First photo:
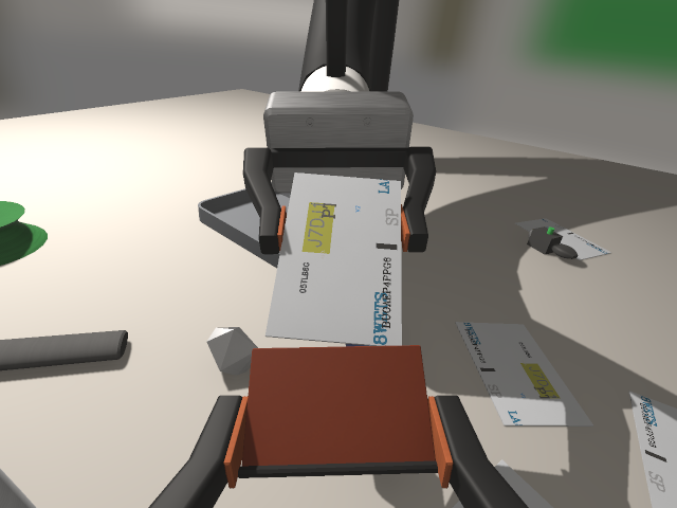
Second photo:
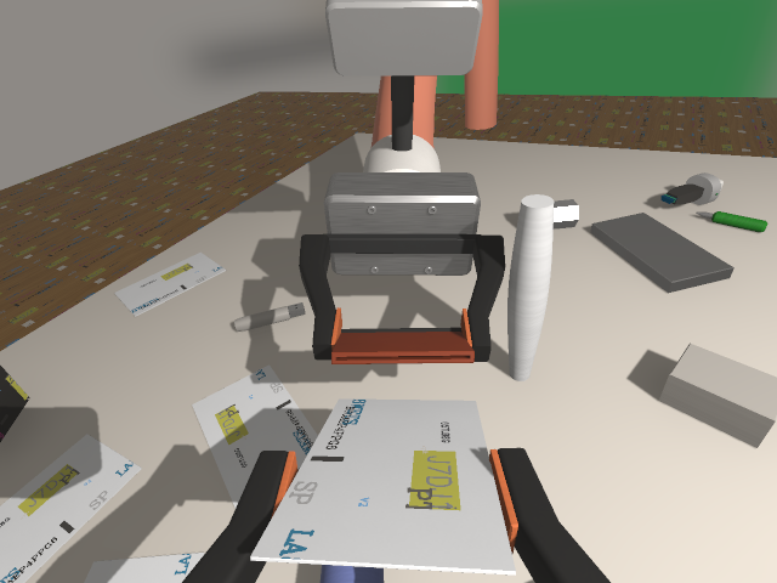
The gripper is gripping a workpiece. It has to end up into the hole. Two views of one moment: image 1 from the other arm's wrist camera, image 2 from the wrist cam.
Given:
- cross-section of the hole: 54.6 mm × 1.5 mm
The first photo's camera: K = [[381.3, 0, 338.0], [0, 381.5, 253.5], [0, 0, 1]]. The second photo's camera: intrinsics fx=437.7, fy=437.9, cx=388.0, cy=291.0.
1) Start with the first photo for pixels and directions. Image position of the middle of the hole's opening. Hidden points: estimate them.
[336, 348]
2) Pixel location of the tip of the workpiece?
[333, 342]
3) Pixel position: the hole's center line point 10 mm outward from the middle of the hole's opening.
[336, 321]
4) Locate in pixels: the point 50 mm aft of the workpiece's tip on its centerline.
[342, 236]
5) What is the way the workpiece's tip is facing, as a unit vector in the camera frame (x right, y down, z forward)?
[-0.08, 0.86, -0.51]
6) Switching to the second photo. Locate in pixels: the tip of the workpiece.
[406, 400]
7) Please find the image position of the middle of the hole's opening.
[402, 357]
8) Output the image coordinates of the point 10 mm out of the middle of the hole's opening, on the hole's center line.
[403, 365]
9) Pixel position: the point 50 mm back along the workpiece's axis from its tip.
[394, 469]
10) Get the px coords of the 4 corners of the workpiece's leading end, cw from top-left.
[342, 398], [472, 400], [472, 402], [342, 400]
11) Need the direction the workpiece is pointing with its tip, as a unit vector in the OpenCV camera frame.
[0.10, -0.14, 0.98]
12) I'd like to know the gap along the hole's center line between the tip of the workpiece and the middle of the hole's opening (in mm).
6.8 mm
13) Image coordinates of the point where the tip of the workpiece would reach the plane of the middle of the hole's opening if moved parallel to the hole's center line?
[405, 394]
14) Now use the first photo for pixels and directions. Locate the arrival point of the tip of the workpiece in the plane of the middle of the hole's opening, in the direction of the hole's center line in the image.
[333, 359]
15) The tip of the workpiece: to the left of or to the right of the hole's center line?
Left
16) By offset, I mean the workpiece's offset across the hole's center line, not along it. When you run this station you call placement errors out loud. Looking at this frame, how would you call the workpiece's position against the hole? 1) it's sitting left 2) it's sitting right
1
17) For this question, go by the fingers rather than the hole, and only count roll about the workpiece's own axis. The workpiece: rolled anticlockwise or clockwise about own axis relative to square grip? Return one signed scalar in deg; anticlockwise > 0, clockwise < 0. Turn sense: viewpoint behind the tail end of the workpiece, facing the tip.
1
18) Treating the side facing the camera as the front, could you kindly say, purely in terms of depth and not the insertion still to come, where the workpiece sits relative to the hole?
Behind it
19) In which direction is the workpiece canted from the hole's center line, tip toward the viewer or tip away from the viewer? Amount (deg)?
Toward, 1°
